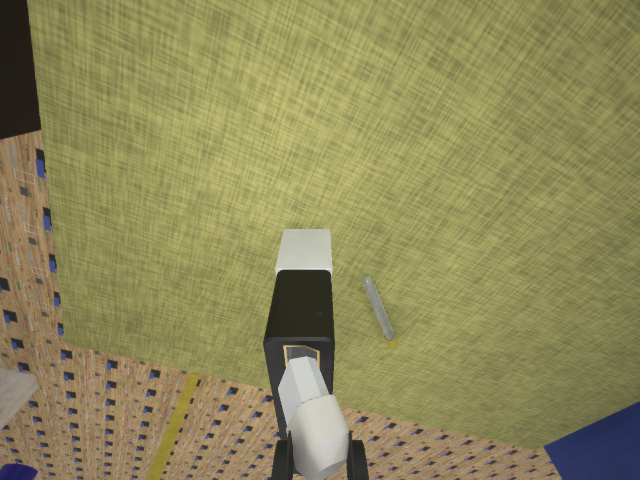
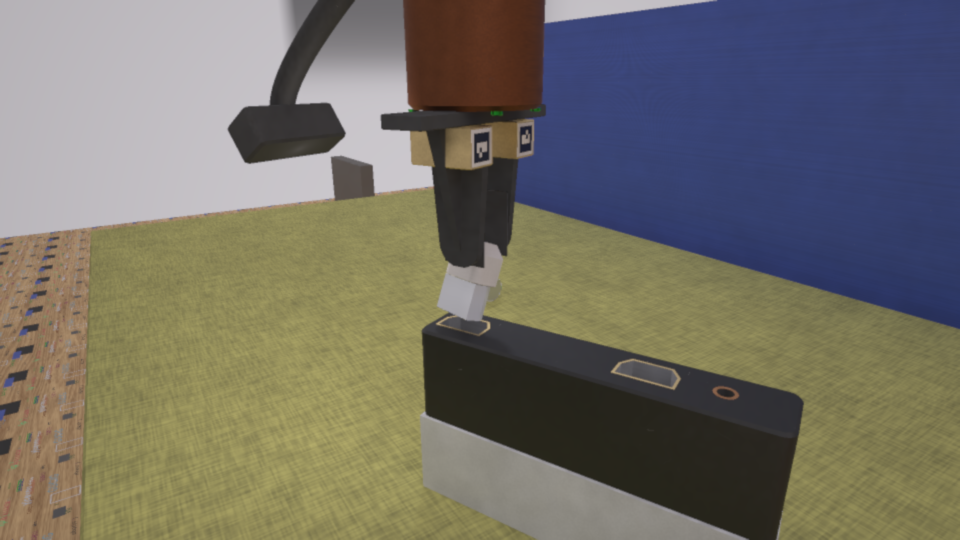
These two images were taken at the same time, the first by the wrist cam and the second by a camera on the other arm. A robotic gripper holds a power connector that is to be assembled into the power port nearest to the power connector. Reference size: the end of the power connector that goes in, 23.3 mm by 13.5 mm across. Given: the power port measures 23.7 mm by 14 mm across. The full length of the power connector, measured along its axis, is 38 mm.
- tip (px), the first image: (297, 371)
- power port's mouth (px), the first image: (302, 362)
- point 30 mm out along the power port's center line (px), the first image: (298, 434)
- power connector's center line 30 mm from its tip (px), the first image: (321, 446)
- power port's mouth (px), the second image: (466, 324)
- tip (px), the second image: (461, 314)
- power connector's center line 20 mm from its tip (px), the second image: (471, 275)
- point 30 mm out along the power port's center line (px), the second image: (465, 267)
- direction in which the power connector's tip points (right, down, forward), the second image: [-0.27, 0.96, 0.06]
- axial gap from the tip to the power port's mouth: 6 mm
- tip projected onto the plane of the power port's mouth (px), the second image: (461, 324)
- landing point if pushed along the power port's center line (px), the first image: (298, 360)
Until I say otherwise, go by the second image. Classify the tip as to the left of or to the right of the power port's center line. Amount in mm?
left, 2 mm
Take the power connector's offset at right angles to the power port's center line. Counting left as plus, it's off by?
2 mm
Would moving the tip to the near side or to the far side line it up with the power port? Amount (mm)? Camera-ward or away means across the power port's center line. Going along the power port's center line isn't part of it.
far side, 1 mm
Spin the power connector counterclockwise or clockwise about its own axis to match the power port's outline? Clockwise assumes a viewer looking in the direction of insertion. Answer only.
counterclockwise
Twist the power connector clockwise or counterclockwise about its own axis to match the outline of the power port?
counterclockwise
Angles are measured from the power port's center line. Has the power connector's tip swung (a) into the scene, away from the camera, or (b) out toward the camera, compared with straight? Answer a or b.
b
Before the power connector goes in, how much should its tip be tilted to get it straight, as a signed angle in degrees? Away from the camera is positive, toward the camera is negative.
+15°
